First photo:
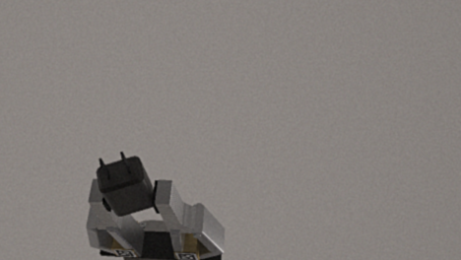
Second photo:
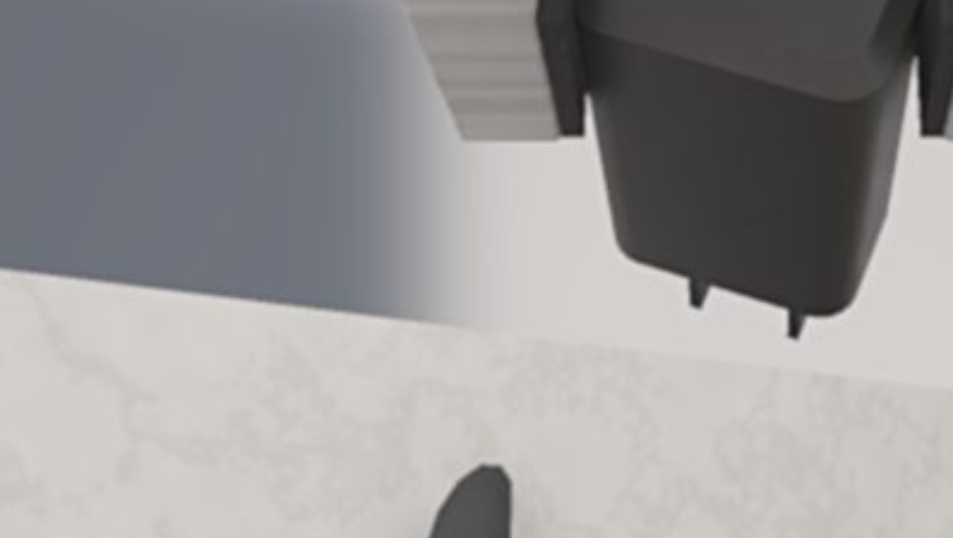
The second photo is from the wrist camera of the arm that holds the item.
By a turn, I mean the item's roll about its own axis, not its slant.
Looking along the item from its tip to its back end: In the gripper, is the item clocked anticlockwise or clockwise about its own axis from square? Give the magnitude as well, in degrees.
Anticlockwise, 20 degrees

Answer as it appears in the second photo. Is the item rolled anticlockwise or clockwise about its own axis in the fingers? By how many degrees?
Clockwise, 20 degrees

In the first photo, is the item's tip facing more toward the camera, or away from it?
Toward
